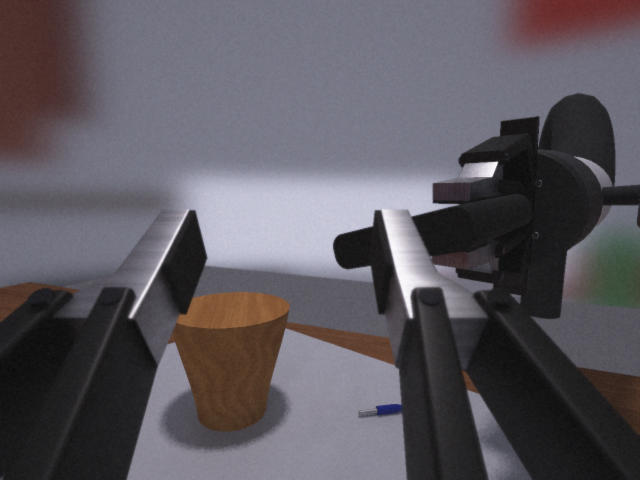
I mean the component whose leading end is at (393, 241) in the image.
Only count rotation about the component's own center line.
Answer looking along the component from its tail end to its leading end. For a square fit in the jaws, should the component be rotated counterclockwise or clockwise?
counterclockwise
